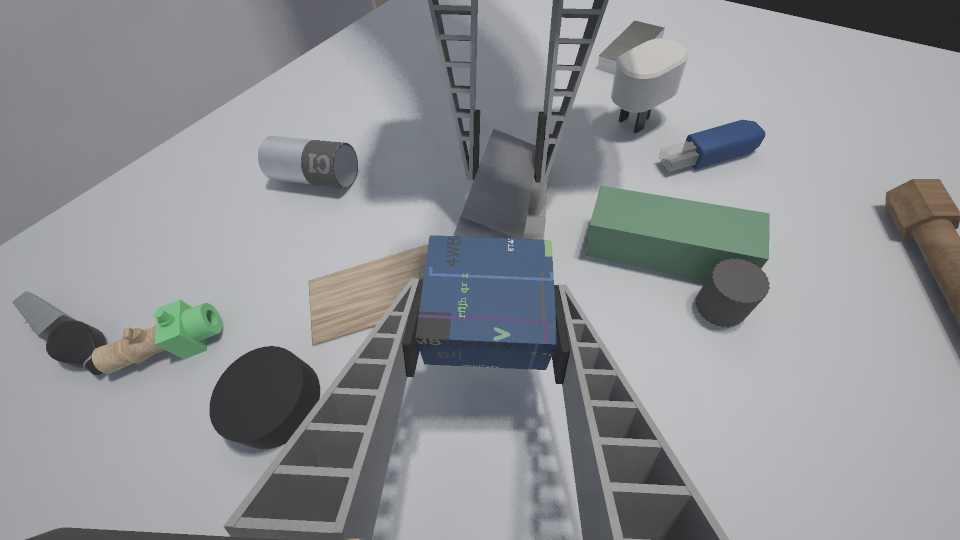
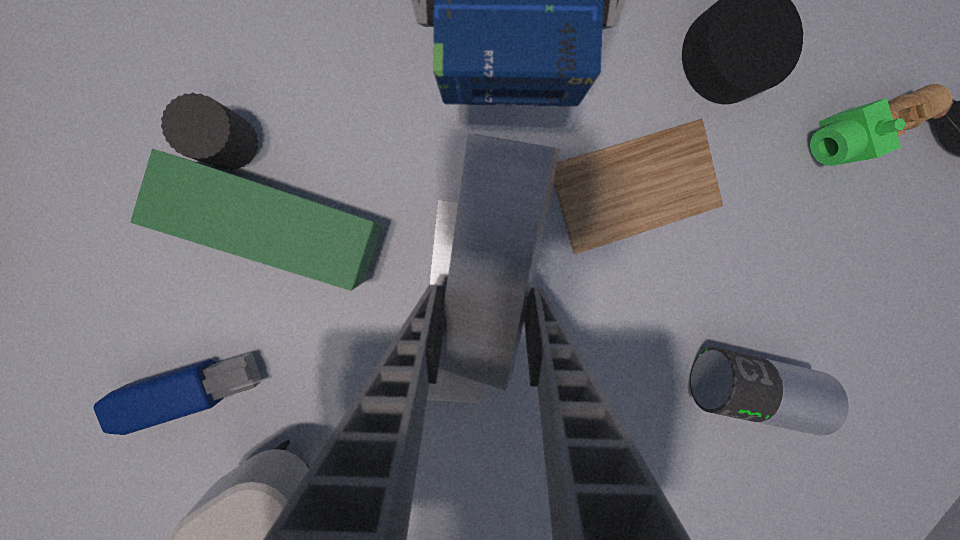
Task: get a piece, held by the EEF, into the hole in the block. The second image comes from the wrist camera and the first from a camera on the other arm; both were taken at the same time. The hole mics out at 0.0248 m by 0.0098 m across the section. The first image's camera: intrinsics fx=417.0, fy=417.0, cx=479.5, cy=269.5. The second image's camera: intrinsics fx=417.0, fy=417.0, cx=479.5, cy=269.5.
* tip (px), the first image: [487, 237]
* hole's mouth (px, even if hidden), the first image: [486, 259]
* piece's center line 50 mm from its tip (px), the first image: [506, 170]
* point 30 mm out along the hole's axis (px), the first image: [489, 195]
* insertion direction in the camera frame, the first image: [-0.05, 0.85, -0.52]
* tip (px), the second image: [514, 141]
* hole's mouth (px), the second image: [516, 96]
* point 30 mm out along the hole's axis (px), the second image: [513, 207]
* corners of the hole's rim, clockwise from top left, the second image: [470, 88], [566, 90], [559, 103], [471, 101]
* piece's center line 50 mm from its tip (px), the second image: [486, 303]
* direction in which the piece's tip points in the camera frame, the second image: [0.15, -0.93, -0.32]
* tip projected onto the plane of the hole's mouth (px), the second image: [515, 99]
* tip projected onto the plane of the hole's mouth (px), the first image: [486, 263]
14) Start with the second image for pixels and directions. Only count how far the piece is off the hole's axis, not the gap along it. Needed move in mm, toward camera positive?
2.5 mm
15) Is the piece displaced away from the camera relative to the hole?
Yes
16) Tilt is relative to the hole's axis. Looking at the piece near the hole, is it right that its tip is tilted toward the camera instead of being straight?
Yes
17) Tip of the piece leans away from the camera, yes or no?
No
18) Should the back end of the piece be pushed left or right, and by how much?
Right, 9°
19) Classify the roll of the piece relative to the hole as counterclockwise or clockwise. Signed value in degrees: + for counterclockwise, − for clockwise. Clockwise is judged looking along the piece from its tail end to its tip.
17
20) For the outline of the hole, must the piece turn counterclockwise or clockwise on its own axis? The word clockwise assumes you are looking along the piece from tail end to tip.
clockwise
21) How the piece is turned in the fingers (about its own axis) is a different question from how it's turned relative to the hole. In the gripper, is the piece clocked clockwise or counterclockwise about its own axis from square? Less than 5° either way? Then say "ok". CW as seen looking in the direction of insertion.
counterclockwise
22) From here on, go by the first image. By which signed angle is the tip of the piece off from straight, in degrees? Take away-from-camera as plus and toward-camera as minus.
-15°
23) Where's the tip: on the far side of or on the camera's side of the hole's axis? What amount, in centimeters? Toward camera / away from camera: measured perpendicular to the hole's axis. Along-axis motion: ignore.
far side, 0.25 cm
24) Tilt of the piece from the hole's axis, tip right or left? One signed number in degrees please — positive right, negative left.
-8
